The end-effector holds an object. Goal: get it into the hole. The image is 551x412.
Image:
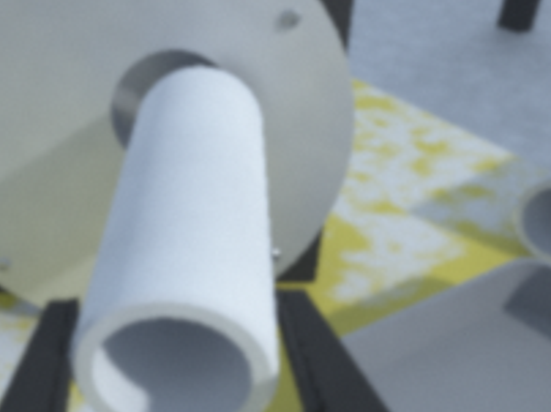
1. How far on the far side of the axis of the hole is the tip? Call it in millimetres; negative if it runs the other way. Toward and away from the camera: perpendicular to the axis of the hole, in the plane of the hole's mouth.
4.5
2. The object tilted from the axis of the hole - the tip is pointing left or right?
right
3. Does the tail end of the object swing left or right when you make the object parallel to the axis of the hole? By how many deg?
right, 5°
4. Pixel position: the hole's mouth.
(172, 113)
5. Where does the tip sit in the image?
(198, 129)
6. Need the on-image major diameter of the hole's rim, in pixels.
126 px
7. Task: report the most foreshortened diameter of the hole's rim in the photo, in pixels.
120 px
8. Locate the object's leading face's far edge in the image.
(202, 184)
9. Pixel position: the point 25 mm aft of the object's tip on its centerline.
(193, 170)
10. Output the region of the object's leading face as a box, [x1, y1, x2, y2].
[136, 67, 261, 184]
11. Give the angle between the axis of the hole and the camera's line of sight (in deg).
22°
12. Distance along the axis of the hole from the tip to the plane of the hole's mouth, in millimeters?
2.7 mm
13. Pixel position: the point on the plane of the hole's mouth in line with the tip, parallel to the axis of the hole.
(197, 125)
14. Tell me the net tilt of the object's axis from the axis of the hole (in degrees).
5°
